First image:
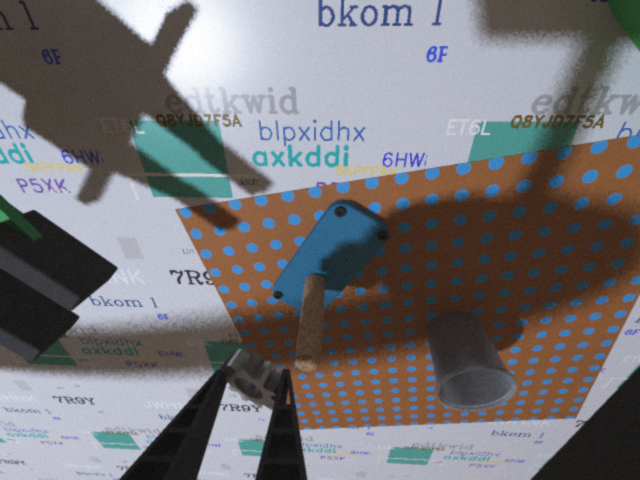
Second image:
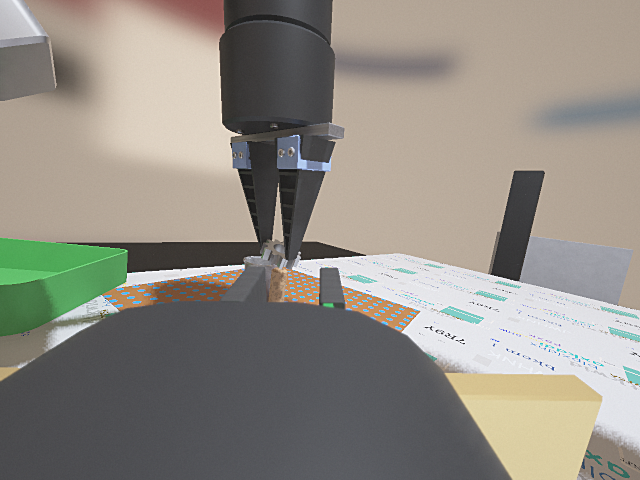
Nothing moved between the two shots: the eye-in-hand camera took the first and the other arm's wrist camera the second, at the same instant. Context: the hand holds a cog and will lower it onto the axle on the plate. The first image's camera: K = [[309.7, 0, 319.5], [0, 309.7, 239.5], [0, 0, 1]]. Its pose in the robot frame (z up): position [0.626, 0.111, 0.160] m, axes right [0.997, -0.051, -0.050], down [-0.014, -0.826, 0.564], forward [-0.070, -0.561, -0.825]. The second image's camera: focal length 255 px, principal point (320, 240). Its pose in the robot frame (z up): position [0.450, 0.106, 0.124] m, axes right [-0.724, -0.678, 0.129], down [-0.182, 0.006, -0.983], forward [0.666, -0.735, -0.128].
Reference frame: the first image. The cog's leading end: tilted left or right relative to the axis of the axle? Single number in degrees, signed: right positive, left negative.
19
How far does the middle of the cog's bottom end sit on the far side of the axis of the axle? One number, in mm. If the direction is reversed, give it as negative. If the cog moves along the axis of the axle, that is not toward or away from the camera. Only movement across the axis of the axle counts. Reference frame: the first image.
-13.0
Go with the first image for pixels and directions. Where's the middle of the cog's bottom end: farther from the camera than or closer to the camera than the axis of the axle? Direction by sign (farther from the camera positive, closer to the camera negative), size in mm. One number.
-13.0
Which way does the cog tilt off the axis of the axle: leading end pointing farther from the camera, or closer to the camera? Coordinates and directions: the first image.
closer
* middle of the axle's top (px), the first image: (307, 366)
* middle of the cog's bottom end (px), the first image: (258, 371)
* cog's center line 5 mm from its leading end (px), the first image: (252, 381)
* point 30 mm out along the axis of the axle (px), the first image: (301, 431)
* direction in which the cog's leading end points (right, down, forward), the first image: [0.39, -0.55, 0.74]
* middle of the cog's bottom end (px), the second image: (278, 258)
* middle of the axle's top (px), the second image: (279, 268)
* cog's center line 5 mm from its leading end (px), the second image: (281, 252)
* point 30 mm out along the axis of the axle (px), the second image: (283, 232)
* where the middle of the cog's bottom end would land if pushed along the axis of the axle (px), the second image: (276, 277)
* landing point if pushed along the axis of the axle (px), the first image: (265, 343)
